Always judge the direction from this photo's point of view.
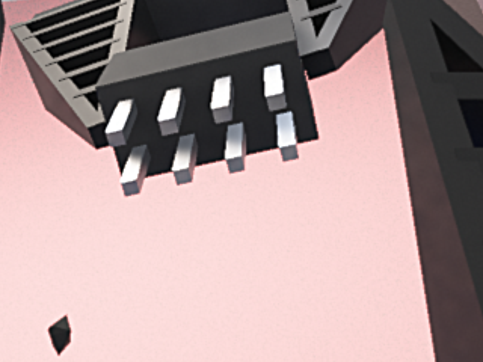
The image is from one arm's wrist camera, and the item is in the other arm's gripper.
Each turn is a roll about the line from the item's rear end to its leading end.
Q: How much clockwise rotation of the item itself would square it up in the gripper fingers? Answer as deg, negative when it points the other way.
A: -6

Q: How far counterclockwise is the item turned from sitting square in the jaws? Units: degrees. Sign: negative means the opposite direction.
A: -6
